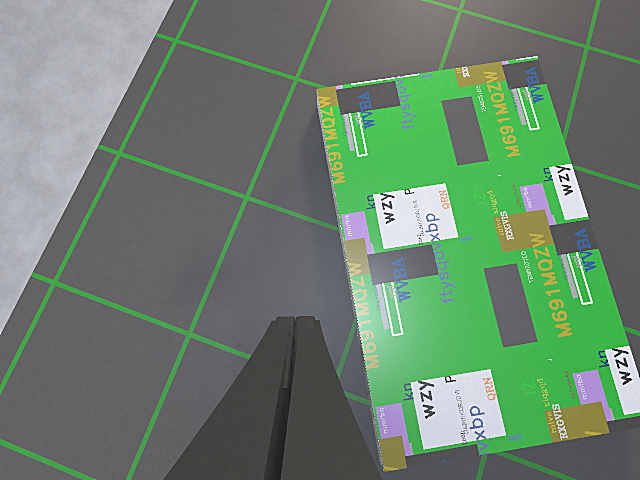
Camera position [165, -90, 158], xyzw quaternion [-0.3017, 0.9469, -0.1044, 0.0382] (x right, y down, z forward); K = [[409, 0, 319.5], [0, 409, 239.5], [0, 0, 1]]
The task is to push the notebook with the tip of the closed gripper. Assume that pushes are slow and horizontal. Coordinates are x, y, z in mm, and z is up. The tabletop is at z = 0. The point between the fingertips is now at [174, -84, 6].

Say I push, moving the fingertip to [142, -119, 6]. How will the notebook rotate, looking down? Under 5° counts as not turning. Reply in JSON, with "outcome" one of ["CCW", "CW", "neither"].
{"outcome": "CCW"}

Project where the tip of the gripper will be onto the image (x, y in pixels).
[422, 304]

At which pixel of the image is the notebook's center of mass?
[463, 244]

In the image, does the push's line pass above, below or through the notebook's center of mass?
Below it

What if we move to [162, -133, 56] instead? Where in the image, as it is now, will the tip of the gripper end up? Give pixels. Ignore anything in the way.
[430, 200]
